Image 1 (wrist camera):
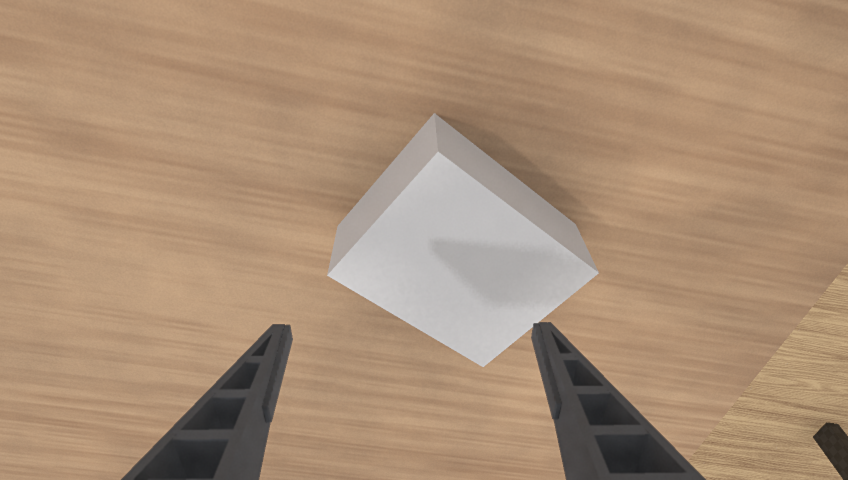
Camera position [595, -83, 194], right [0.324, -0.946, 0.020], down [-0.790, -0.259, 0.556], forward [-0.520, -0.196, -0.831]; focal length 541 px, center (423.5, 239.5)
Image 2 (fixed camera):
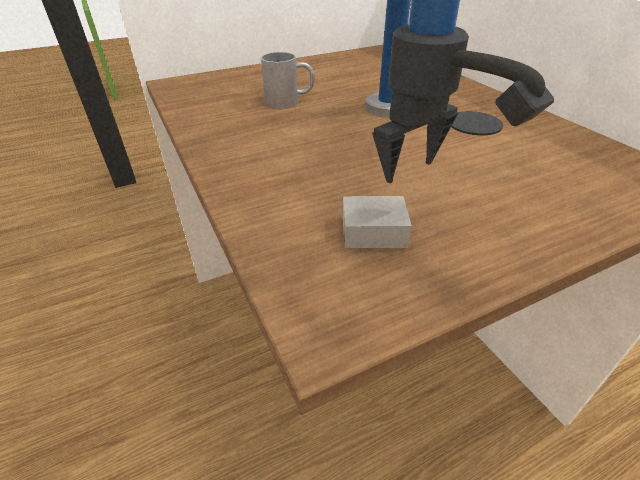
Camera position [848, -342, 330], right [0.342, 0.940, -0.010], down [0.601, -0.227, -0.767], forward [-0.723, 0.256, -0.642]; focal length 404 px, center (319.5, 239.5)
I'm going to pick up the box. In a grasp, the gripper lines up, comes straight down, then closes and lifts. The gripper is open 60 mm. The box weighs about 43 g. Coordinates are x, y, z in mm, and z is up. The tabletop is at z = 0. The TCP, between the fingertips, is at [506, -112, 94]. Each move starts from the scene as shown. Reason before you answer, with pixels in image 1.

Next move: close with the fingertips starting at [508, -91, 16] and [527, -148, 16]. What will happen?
Open fingertips: [358, 162] and [524, 162]
Their height above the table: 16 mm
Way in: clear.
The fingers overlap it by 18 mm from their tips.
They meet a corner or a slope.
That's too steep for friction to hold.
Answer: It slips out as the fingers close.

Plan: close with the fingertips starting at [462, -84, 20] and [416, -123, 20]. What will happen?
Open fingertips: [309, 261] and [372, 360]
Their height above the table: 20 mm
Way in: clear.
Between the pads: nothing. They close 8 mm to the side of it.
Answer: The fingers miss it, and close on air.
